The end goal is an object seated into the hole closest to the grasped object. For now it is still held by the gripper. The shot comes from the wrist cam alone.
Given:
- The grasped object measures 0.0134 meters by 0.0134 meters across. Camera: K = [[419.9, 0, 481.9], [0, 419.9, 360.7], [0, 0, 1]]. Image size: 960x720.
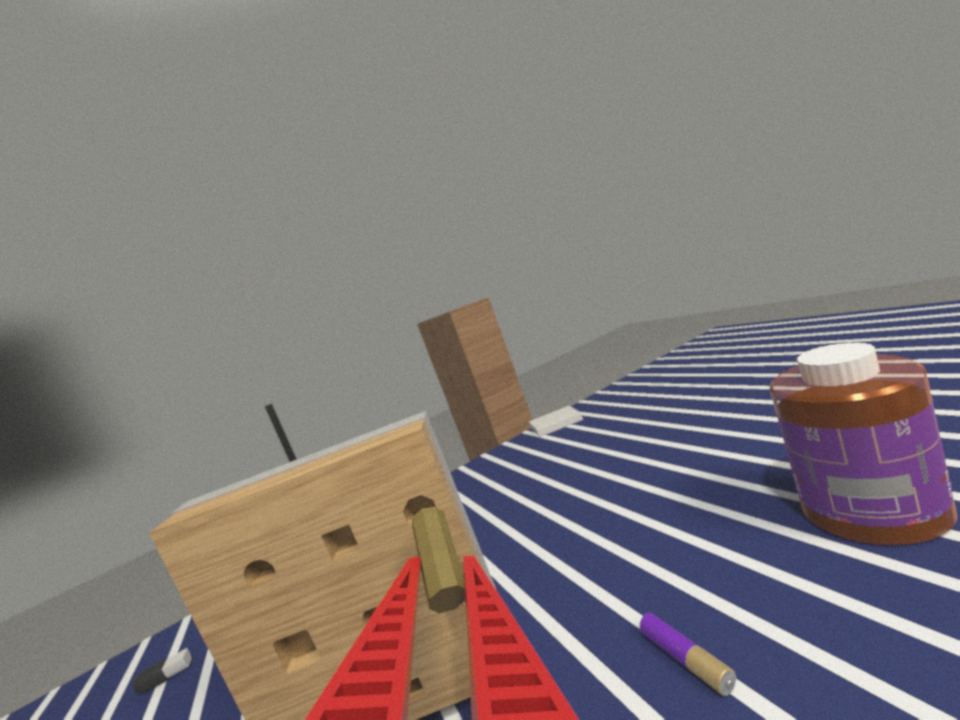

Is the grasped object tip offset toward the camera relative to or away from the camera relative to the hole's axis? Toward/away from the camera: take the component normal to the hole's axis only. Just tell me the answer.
Toward
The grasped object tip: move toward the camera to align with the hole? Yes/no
No
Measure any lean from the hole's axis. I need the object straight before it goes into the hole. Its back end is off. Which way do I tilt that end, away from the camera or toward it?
Toward the camera.
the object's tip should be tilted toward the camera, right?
no
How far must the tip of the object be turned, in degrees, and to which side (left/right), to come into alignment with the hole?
15 degrees, right
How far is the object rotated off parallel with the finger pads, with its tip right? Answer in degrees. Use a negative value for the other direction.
-13
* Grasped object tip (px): [428, 519]
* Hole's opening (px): [420, 511]
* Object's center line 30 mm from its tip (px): [444, 583]
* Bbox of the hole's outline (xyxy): [403, 495, 437, 527]
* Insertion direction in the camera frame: [-0.09, -0.11, 0.99]
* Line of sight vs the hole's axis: 26°
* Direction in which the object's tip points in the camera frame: [-0.30, -0.45, 0.84]
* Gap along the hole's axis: 14 mm
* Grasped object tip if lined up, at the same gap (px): [418, 527]
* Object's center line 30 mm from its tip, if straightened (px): [424, 561]
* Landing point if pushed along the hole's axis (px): [429, 504]
